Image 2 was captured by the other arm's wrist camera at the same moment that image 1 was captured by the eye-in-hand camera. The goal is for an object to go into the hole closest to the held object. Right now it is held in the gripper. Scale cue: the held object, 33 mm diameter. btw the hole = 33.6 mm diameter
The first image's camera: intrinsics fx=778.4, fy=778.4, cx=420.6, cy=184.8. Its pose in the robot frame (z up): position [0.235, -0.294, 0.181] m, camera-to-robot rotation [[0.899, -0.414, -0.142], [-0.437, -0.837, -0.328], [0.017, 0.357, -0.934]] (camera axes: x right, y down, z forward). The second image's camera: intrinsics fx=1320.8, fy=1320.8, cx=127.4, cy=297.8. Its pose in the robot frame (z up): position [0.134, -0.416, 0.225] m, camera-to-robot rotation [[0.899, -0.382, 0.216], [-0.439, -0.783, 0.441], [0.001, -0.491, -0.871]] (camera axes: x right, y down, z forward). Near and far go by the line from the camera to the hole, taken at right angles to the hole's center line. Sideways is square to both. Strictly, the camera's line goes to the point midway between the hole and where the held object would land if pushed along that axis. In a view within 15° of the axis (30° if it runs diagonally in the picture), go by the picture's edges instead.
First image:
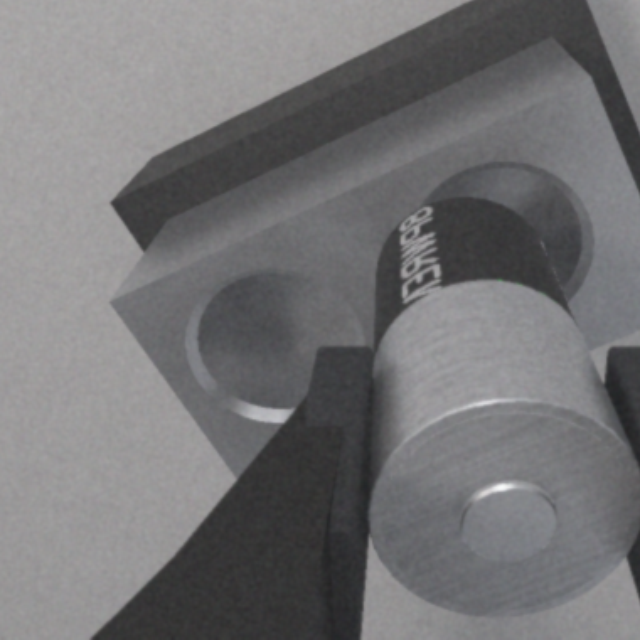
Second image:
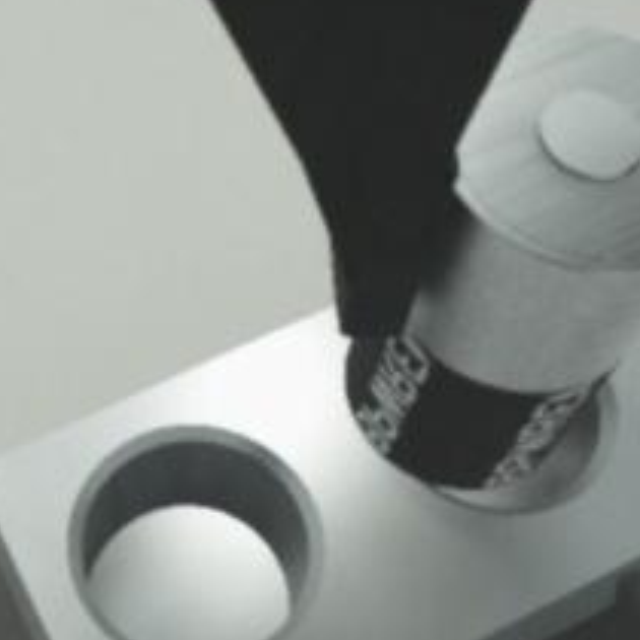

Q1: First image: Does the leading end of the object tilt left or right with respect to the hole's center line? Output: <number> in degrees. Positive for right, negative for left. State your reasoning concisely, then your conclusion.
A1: Leading end at (462, 276)
50 mm back along its center line: (495, 453)
If it were straight, that would be at (487, 454)
The difference has a component of 8.4 px right
At about 7.62 px/mm, that's 8.4 / 7.62 = 1.1 mm
Its rear end leans asin(1.1 / 50) = 1° that way, so its leading end points left
Answer: -1
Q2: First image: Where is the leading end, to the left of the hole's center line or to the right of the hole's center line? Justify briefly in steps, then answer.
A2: Leading end at (462, 276), hole at (500, 250)
Gap along the axis ≈ 8.1 mm
Pushed straight in, it lands at (459, 257)
Its miss has a component of 41.9 px left
Scale that way ≈ 4.99 px/mm
Offset = 41.9 / 4.99 = 8.4 mm
Answer: Left
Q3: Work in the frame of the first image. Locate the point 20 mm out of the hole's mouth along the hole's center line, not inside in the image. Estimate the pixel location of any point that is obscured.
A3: (513, 299)
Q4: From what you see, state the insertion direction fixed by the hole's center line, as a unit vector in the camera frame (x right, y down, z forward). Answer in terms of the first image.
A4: [-0.02, -0.36, 0.93]
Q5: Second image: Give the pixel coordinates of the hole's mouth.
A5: (494, 399)
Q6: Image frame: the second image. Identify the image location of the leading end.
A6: (453, 386)
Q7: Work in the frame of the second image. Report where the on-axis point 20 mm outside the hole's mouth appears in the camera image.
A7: (528, 339)
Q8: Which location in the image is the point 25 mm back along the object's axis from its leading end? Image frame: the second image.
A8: (498, 303)
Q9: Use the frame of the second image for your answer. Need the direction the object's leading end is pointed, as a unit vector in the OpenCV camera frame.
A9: [-0.02, 0.49, 0.87]
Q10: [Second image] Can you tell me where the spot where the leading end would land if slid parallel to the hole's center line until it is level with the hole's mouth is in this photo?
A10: (441, 409)
